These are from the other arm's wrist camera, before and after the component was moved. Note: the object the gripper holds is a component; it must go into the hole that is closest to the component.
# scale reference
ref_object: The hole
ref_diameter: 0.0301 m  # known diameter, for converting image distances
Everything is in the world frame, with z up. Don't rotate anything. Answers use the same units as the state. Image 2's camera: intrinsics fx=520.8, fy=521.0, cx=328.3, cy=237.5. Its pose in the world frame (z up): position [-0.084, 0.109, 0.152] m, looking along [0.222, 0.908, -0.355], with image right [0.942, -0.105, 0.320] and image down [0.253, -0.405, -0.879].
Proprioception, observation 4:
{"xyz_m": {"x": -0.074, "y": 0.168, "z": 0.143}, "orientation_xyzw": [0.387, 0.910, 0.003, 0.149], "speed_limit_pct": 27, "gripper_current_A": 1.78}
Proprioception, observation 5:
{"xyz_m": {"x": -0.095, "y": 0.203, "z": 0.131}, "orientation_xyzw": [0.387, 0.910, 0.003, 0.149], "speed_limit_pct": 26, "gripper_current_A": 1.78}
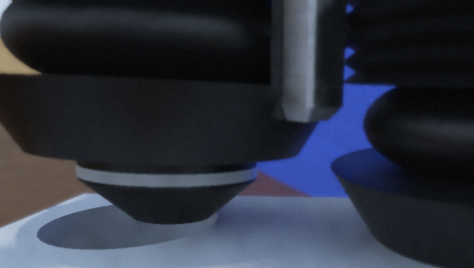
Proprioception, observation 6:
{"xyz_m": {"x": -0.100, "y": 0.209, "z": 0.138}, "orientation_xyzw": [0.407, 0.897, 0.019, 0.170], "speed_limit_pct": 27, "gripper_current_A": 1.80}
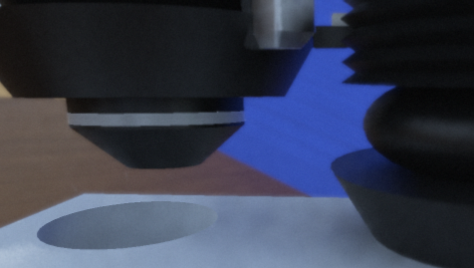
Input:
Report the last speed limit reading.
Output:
27%
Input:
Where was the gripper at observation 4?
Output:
{"x": -0.074, "y": 0.168, "z": 0.143}
